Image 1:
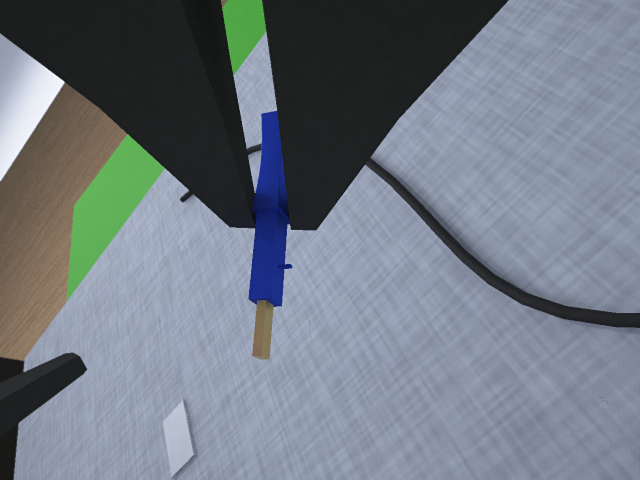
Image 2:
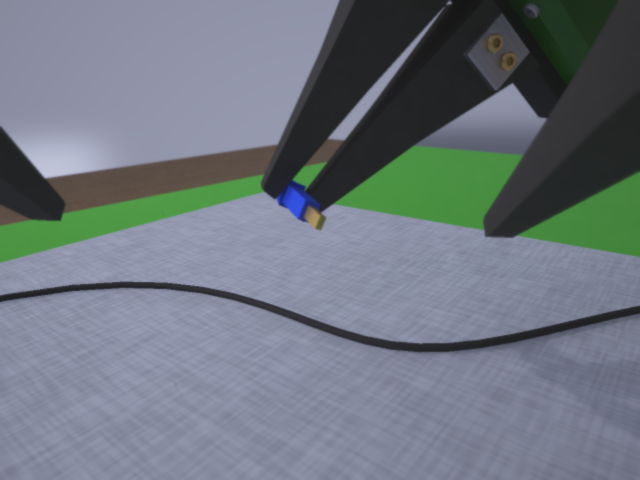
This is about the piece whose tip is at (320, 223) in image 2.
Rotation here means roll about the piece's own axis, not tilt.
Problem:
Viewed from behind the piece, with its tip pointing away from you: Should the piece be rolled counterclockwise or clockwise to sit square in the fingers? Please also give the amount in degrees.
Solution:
counterclockwise, 18°
